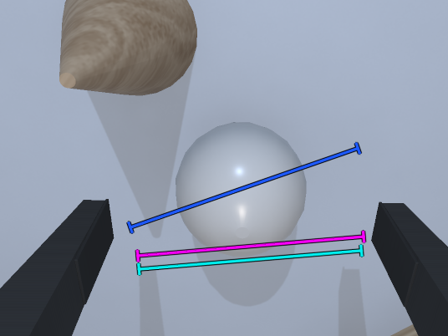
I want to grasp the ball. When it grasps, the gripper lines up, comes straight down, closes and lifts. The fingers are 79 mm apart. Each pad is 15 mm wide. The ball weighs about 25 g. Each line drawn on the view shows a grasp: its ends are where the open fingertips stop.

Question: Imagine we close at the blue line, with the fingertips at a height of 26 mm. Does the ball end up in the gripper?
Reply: Yes.
